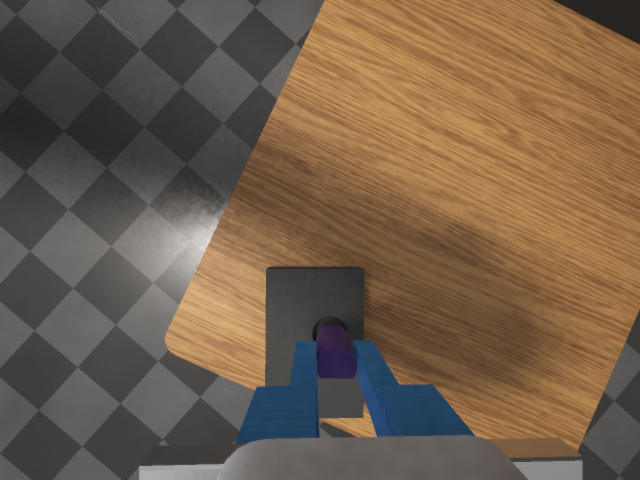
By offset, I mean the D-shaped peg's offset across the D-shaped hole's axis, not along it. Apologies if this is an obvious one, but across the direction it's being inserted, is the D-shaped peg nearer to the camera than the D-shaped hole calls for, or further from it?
further
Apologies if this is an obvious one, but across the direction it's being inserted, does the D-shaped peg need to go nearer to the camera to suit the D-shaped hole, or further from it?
nearer
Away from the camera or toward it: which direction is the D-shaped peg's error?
Away from the camera.
